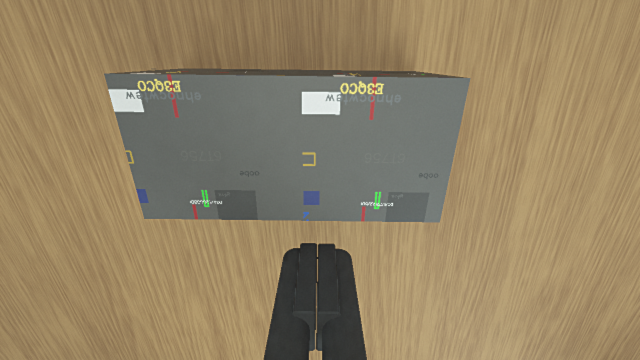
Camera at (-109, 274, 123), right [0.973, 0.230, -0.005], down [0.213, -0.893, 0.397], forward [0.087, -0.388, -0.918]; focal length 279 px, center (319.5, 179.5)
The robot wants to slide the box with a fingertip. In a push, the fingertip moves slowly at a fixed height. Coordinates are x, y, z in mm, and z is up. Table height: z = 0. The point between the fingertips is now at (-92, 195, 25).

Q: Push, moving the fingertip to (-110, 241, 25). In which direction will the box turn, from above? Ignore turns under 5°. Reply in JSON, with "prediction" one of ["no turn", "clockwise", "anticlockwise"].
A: {"prediction": "no turn"}
